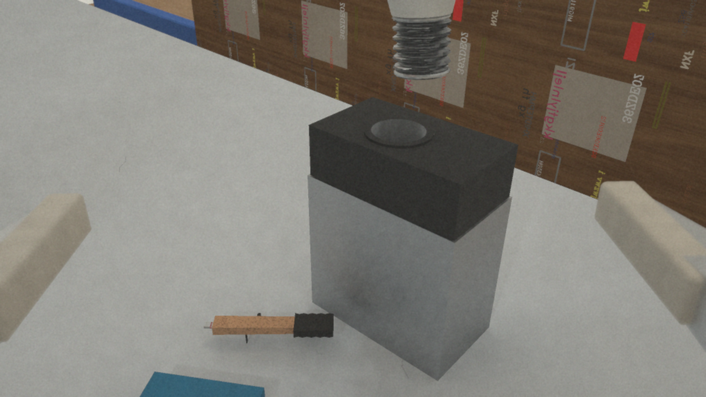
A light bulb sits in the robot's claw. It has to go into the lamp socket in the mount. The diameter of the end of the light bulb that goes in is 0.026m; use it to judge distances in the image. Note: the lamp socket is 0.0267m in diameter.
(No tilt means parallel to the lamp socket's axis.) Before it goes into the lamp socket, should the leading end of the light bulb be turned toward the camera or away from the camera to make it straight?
away
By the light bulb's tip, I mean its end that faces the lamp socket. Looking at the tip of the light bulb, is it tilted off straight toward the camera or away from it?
Toward
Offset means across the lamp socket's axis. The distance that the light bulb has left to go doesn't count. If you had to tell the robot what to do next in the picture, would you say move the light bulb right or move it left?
I'd say move it left.
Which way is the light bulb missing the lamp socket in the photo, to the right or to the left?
It's missing it to the right.
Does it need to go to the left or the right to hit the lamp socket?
left
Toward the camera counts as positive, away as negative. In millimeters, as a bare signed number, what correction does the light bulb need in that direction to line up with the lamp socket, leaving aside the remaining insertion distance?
-4.2
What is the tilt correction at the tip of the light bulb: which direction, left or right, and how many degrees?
Left, 4°
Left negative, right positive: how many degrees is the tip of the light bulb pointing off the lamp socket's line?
4°
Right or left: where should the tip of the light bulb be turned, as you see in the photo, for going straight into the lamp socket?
left
